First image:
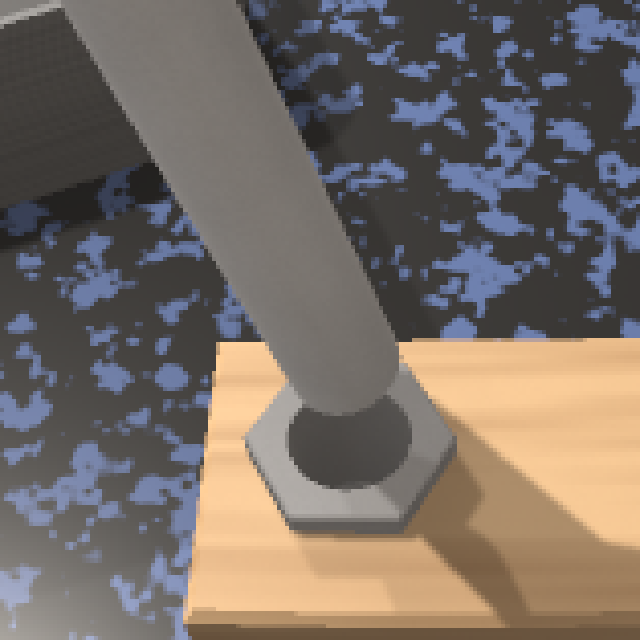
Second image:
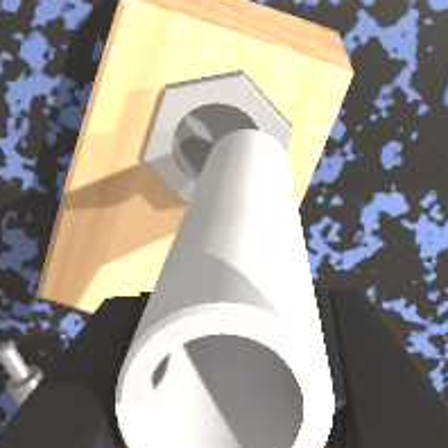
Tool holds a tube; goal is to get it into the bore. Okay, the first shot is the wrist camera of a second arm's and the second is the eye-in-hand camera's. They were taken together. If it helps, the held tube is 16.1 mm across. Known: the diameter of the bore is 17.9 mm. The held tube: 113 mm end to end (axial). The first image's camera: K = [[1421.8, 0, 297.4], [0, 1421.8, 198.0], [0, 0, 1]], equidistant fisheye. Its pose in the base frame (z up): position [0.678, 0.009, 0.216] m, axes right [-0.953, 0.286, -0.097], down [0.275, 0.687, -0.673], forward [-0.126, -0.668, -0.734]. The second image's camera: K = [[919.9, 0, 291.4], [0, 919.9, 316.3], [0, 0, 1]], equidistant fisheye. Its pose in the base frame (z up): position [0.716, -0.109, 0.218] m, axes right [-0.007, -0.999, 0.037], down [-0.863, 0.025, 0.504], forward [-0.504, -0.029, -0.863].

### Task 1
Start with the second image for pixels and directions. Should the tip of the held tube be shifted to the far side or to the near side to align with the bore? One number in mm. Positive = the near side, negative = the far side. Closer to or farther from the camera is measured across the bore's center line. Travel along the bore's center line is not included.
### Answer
+1.5

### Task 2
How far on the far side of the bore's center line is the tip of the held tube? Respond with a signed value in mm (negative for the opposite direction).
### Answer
+1.5

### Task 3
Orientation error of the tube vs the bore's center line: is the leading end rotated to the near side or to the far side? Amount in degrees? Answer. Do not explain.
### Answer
12° to the far side

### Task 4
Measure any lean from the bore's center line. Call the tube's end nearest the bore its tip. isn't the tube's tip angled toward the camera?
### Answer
no

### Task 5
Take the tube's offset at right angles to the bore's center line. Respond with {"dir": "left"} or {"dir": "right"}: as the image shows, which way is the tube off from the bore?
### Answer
{"dir": "right"}

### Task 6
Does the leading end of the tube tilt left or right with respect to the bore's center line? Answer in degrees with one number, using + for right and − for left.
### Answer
+1
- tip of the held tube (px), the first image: [345, 364]
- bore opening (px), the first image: [349, 436]
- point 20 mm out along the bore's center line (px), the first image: [338, 355]
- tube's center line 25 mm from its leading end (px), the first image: [291, 265]
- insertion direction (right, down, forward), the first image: [0.10, 0.67, 0.73]
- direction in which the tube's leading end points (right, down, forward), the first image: [0.30, 0.60, 0.75]
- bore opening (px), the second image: [217, 146]
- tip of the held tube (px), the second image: [247, 170]
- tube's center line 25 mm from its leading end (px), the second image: [245, 193]
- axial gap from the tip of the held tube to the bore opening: 8.8 mm
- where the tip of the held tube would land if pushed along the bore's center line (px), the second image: [247, 154]
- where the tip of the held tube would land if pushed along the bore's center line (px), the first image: [349, 400]

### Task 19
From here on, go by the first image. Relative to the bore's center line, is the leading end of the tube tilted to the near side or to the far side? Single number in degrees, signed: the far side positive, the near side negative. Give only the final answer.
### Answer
+3

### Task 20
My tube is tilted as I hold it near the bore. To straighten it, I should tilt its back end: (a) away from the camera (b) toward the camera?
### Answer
a

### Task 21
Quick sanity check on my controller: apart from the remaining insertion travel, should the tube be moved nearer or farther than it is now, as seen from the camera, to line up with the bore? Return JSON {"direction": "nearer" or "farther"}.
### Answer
{"direction": "nearer"}

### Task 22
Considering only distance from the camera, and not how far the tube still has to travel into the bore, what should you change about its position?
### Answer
Move it closer to the camera
